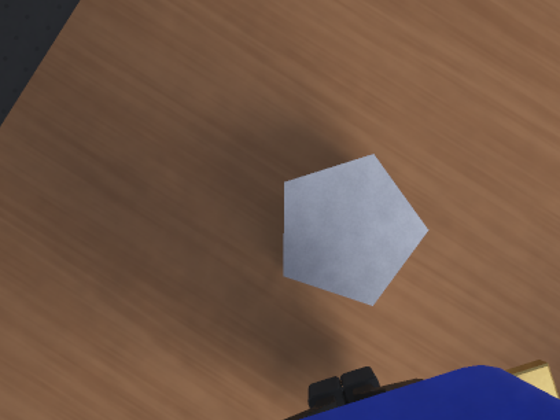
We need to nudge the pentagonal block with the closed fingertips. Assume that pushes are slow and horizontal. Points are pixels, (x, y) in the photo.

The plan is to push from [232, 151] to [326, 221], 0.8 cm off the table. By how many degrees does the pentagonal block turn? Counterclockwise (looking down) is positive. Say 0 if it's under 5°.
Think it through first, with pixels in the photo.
In the photo, it goes mostly right.
The center of mass is at [345, 232].
The push's line passes through the center of mass.
Pushing right, through the center of mass, slides it with almost no turn.
Answer: 0
